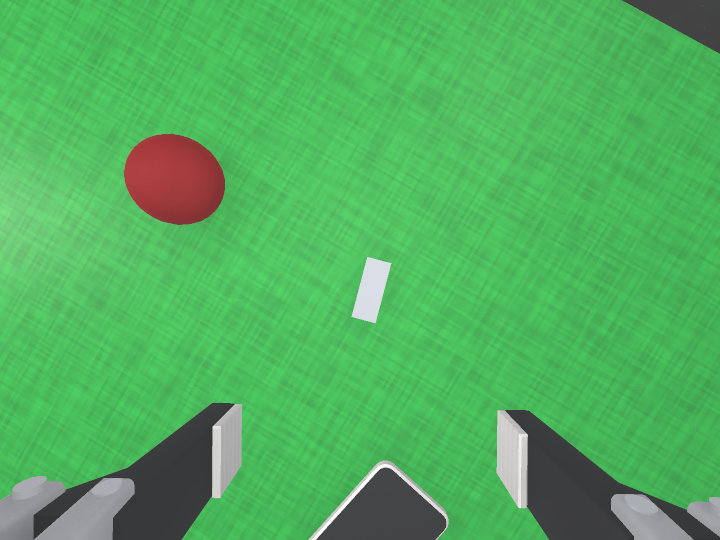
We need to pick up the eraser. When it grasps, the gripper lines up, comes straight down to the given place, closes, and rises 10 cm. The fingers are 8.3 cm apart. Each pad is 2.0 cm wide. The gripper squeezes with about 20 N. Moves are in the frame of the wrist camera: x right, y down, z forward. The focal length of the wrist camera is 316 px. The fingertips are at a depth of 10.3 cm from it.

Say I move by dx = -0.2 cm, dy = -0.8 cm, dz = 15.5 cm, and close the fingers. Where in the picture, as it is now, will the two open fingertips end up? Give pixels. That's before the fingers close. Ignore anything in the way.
[310, 326] and [411, 328]

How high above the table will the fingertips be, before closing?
1.5 cm

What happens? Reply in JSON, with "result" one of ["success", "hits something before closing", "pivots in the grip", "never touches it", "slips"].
{"result": "never touches it"}

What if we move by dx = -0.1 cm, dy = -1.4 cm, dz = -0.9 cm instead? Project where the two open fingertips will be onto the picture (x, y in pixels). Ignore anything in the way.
[227, 403] and [505, 410]

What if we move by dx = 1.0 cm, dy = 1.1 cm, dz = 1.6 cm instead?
[283, 441] and [504, 447]

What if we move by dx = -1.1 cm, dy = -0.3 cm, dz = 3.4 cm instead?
[246, 387] and [436, 391]

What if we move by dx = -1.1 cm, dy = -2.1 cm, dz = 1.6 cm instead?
[228, 356] and [447, 361]

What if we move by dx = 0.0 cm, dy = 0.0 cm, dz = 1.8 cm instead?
[259, 410] and [476, 415]

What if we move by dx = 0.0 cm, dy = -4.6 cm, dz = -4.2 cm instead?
[163, 313] and [591, 320]
